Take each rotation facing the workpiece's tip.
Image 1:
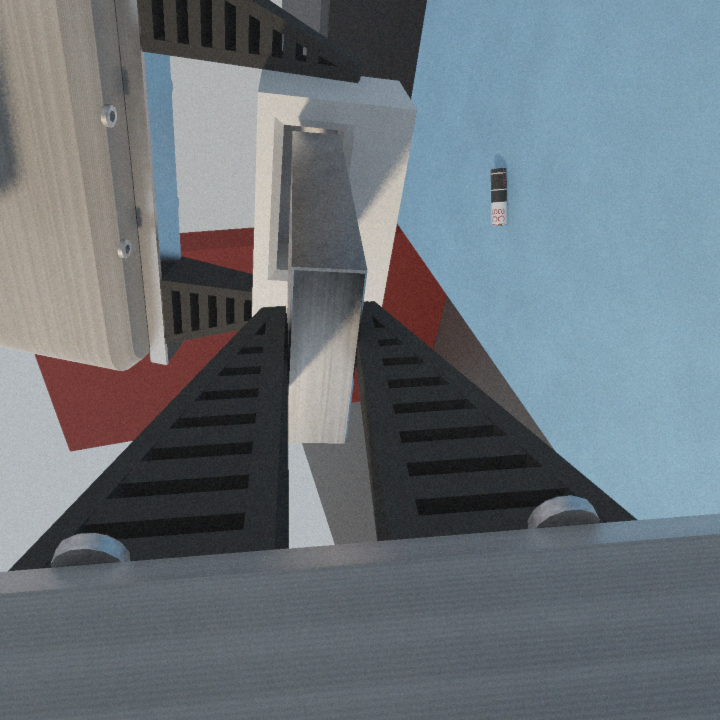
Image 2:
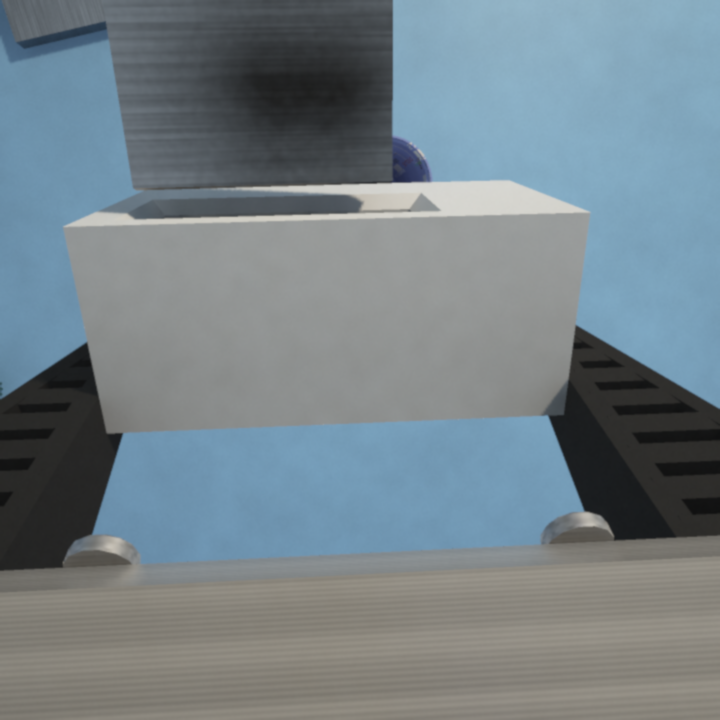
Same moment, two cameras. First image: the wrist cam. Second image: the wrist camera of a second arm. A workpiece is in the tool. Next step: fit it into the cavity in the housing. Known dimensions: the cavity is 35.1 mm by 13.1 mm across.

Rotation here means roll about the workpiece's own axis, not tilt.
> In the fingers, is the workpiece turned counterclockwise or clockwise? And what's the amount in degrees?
counterclockwise, 6°

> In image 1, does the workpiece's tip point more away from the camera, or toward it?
away
